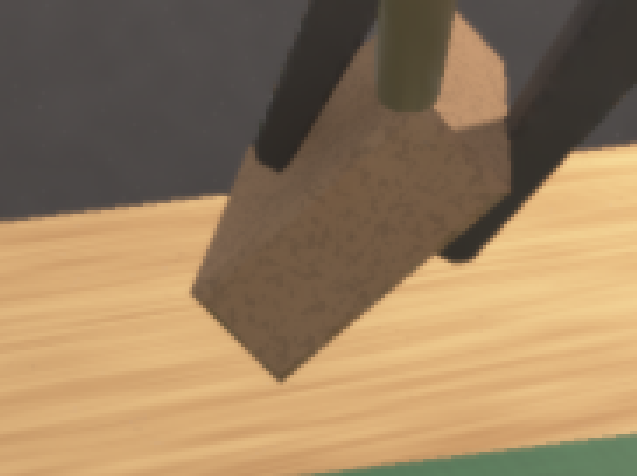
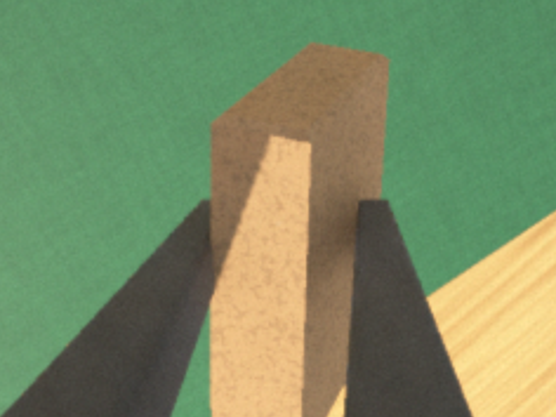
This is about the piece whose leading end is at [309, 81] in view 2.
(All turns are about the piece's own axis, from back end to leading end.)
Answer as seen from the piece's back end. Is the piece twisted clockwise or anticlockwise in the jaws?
anticlockwise
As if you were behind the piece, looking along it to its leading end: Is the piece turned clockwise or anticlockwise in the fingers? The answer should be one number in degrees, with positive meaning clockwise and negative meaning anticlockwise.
-18
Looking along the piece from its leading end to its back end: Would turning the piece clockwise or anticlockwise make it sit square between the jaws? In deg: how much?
anticlockwise, 18°
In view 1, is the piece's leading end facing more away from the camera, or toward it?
toward
